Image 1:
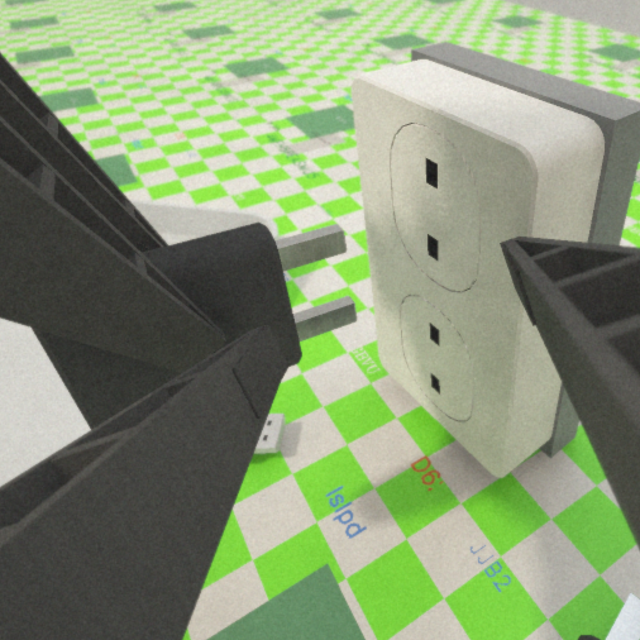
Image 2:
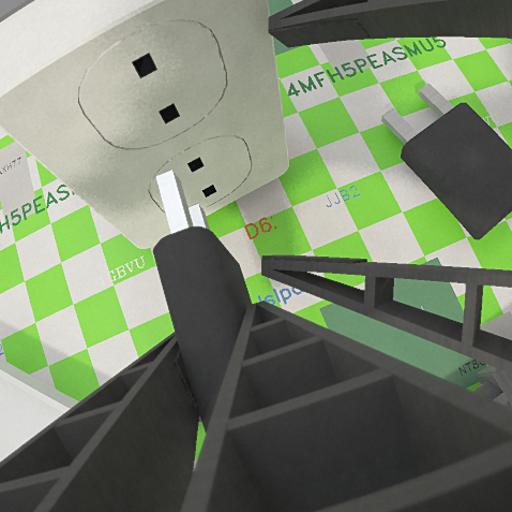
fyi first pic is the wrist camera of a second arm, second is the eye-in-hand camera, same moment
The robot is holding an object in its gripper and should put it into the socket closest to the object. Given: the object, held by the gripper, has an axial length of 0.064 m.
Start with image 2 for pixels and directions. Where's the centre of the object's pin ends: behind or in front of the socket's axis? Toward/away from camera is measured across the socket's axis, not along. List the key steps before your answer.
Image 2: tip at (182, 194), socket at (157, 91)
Image 1: tip at (349, 274), socket at (432, 212)
Let g be the gap along the axis, d the offset away from image 2's camera, and s the offset to the right in image 2
s ≈ -6.8 mm
In image 2 it looks 25.4 mm out along the axis: 0.78 g + 0.62 d + 0.02 s = 25.4
In image 1 it looks 6.2 mm across the axis (down is positive): 0.79 d + 0.62 s = 6.2
Solving: g = 22.3 mm, d = 13.2 mm
Answer: Behind
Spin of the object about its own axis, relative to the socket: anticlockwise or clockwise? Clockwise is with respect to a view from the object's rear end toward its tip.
Anticlockwise
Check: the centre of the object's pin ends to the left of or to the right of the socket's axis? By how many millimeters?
Left, 6.8 mm
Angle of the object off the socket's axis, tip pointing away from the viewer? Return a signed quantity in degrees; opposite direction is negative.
0
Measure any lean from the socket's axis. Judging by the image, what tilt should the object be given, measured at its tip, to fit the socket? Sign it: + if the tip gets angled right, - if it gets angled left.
-11°
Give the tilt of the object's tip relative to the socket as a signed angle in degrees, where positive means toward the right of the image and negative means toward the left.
+11°
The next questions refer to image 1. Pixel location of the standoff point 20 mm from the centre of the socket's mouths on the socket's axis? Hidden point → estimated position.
(367, 240)
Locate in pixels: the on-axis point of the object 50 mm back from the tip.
(136, 342)
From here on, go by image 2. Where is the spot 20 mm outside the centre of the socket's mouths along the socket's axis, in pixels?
(190, 150)
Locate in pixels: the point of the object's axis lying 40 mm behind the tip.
(227, 346)
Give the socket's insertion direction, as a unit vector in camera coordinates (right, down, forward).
[-0.48, -0.86, 0.20]
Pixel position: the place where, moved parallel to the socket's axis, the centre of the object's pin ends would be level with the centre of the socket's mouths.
(148, 130)
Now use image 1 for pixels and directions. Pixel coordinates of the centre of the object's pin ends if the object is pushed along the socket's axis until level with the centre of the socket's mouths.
(417, 243)
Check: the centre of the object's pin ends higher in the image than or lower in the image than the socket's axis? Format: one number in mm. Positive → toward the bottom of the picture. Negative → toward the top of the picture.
5.8
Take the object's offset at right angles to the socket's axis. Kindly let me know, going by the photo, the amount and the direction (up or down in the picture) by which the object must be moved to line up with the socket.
Up, 5.8 mm
